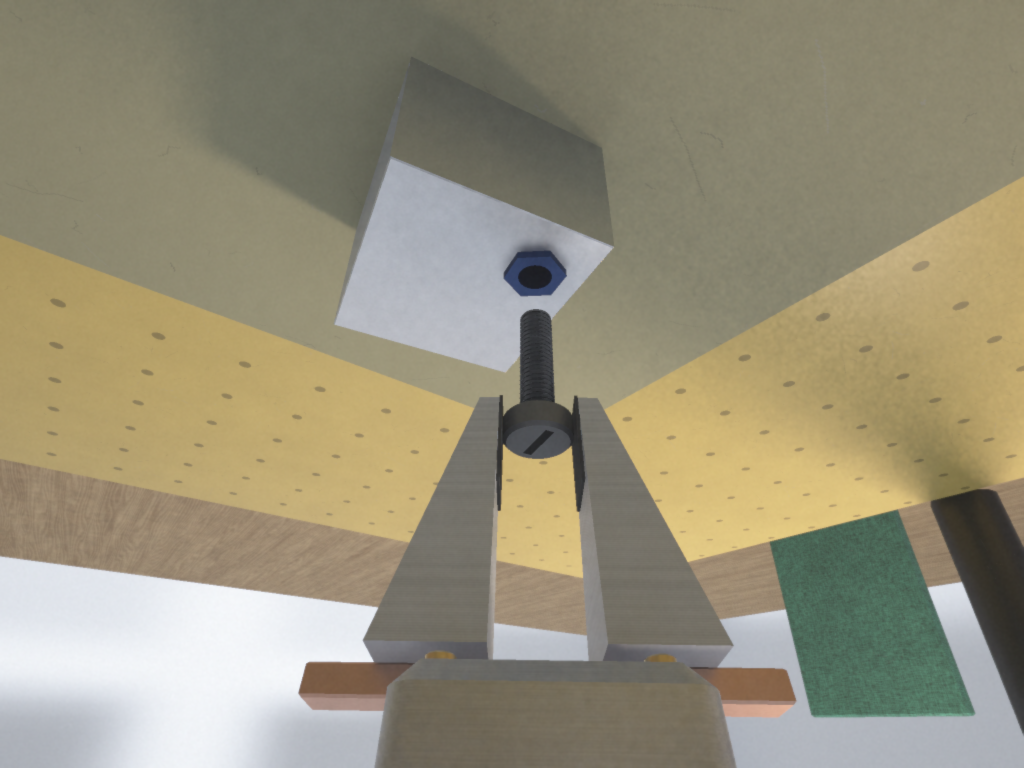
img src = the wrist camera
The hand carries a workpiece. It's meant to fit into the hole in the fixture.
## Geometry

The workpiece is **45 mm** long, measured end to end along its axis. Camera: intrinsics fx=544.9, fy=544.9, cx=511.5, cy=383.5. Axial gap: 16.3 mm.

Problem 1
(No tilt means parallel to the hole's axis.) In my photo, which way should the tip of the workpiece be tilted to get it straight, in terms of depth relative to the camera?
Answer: Toward the camera
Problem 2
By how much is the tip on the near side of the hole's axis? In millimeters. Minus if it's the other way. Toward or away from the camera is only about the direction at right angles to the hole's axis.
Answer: -2
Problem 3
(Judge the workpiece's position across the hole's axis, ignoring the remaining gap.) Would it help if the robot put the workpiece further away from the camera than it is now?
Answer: No
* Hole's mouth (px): [535, 277]
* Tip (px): [535, 319]
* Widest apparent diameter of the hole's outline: 34 px
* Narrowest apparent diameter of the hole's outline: 24 px
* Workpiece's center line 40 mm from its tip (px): [537, 426]
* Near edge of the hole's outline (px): [534, 265]
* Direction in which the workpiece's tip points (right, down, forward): [0.01, -0.79, 0.61]
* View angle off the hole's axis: 46.4 degrees
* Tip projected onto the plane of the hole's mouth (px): [535, 280]
